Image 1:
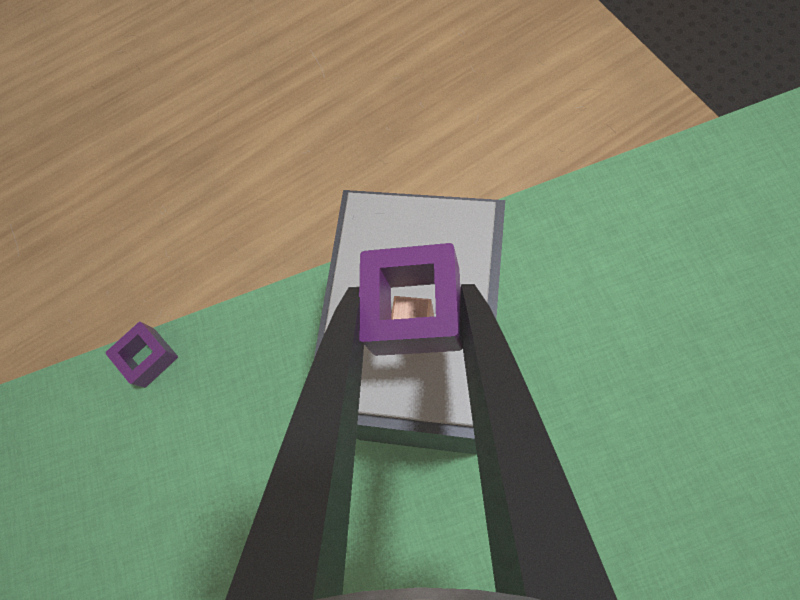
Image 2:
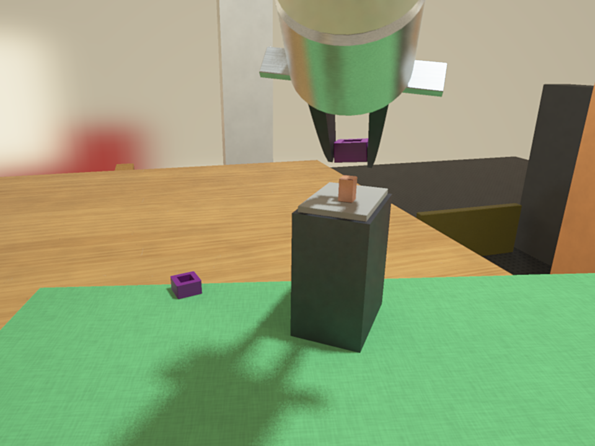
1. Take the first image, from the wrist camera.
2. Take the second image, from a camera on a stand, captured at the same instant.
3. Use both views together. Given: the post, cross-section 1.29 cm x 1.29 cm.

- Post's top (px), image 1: (410, 314)
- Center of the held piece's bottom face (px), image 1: (416, 309)
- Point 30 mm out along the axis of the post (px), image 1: (400, 285)
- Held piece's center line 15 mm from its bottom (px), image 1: (407, 293)
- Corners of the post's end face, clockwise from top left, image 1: (395, 297), (428, 300), (424, 332), (391, 329)
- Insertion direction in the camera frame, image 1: [0.10, 0.31, 0.94]
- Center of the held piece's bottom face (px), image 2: (352, 159)
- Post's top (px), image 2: (348, 177)
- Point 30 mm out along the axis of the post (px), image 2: (350, 142)
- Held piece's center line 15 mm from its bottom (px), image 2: (352, 142)
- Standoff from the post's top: 16.1 mm
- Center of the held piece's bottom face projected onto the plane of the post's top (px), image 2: (351, 178)
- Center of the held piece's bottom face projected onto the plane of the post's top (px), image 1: (420, 323)
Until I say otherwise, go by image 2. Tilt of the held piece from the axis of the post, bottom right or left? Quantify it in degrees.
Right, 5°
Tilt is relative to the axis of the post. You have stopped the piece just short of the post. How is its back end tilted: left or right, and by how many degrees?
Left, 5°
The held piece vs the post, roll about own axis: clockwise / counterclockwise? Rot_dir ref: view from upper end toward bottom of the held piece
Counterclockwise
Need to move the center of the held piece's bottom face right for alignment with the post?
No
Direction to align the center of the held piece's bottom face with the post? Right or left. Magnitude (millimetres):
Left, 2.9 mm
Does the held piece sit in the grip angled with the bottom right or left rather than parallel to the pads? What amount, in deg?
Right, 9°
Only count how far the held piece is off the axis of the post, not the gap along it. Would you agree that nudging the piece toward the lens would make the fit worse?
Yes
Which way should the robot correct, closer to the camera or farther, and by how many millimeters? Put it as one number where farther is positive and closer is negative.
+3.5 mm
